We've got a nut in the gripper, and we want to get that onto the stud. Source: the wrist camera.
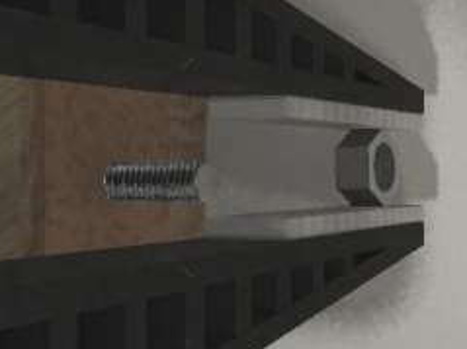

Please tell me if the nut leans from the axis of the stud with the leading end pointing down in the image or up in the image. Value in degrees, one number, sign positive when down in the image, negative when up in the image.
2
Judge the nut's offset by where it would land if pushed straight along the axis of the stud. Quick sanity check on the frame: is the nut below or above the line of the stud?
Above
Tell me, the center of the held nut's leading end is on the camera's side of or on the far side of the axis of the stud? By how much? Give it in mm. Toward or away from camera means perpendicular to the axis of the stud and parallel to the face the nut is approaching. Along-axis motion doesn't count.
Far side, 2 mm
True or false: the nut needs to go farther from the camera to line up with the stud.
False
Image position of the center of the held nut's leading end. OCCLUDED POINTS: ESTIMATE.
(350, 168)
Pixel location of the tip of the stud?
(208, 182)
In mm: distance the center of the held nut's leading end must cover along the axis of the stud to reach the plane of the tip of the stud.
21 mm
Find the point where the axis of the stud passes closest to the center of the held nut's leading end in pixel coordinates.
(343, 182)
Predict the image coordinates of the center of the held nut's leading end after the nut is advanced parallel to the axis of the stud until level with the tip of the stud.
(217, 168)
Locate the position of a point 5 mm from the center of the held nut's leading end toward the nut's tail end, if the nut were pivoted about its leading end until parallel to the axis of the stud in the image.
(383, 168)
